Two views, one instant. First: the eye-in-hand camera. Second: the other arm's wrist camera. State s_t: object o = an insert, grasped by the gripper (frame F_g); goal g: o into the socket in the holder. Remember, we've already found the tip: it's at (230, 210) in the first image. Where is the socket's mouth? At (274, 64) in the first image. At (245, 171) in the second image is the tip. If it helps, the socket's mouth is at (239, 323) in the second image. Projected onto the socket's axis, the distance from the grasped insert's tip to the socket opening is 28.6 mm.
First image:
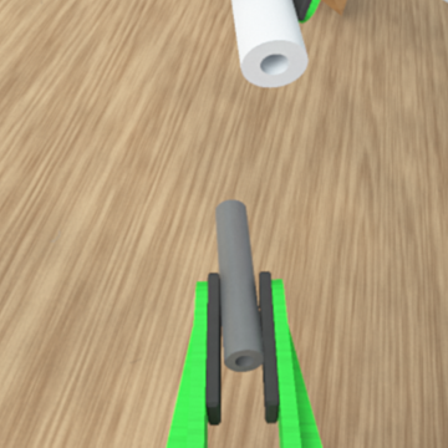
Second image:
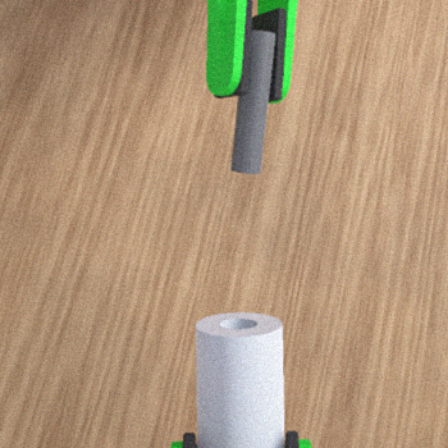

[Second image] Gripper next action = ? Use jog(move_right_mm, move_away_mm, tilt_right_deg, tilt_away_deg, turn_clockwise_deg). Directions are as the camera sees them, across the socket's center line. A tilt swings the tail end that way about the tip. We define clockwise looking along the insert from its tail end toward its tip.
jog(-1.8, -19.9, -7, 8, 0)
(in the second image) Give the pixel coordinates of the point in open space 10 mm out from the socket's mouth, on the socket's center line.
(238, 270)
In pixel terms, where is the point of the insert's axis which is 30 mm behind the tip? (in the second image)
(259, 37)
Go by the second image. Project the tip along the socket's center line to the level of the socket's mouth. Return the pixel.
(247, 298)
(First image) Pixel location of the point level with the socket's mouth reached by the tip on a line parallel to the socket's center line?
(221, 108)
